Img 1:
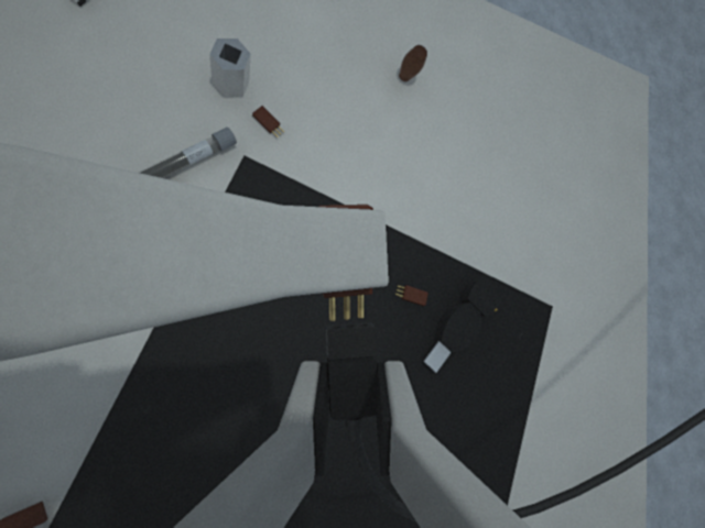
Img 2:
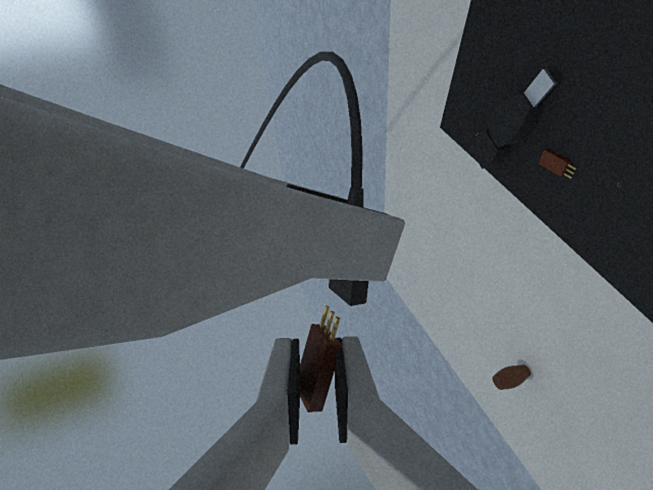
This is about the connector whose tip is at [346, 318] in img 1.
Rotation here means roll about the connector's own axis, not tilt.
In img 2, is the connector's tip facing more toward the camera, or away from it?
Toward
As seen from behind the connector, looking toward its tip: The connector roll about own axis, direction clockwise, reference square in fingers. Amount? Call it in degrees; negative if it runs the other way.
22
